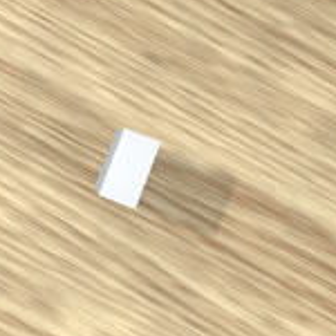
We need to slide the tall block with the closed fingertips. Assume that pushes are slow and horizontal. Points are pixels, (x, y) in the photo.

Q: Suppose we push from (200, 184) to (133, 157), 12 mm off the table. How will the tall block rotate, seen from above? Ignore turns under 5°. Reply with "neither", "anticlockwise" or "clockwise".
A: anticlockwise
